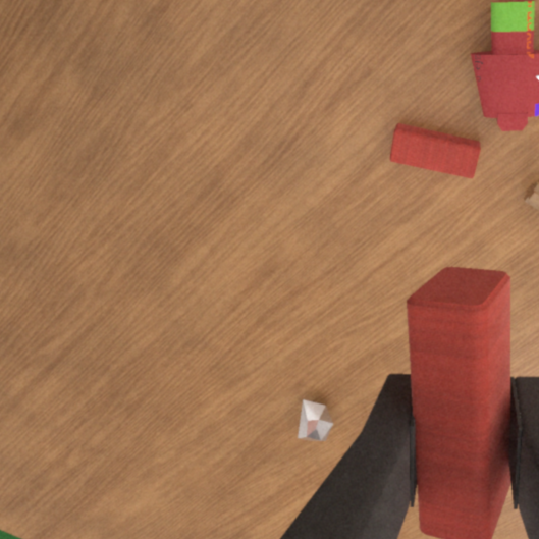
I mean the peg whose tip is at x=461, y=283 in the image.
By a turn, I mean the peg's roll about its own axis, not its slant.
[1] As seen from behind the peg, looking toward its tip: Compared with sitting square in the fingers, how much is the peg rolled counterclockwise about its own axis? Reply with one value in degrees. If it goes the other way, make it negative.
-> 18.5

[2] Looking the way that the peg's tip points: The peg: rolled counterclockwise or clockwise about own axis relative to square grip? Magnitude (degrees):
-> 18.5° counterclockwise

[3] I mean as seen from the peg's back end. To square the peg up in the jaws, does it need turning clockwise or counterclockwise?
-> Clockwise

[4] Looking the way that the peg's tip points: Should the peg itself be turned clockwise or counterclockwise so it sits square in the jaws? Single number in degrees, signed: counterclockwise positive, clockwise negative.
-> -18.5
